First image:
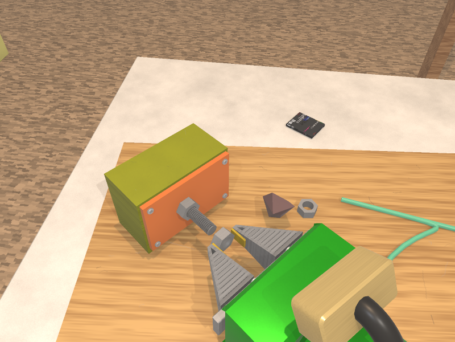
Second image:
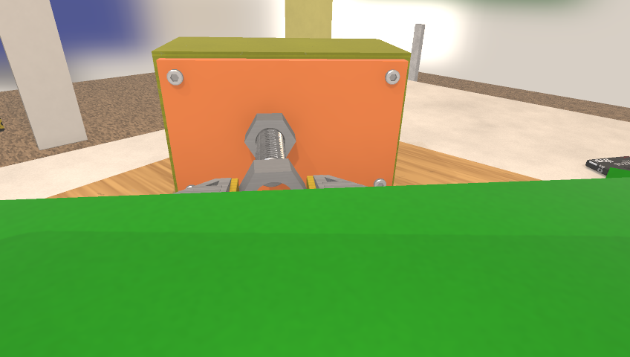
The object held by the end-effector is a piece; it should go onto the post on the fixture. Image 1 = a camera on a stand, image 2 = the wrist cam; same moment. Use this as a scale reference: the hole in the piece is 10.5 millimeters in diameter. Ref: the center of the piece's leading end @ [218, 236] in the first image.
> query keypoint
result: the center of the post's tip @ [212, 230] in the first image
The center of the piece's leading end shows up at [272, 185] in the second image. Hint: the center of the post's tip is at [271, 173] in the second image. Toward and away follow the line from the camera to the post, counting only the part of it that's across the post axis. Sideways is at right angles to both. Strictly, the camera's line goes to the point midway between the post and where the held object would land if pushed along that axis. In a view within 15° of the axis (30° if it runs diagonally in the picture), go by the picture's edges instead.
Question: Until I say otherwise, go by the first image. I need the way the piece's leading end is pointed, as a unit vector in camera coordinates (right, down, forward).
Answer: [-0.72, -0.49, 0.49]
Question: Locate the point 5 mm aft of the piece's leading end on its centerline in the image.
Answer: [223, 240]
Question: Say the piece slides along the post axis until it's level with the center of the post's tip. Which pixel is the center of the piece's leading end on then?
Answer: [212, 230]
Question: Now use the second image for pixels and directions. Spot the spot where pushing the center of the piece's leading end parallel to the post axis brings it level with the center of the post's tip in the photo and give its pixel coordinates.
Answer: [271, 173]
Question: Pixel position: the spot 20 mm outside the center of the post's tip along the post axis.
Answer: [272, 208]
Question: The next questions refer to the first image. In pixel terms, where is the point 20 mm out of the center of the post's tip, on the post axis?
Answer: [229, 246]
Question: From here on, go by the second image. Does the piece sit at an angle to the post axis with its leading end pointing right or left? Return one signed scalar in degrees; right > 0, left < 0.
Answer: -3
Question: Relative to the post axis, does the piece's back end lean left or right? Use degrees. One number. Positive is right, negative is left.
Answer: +3
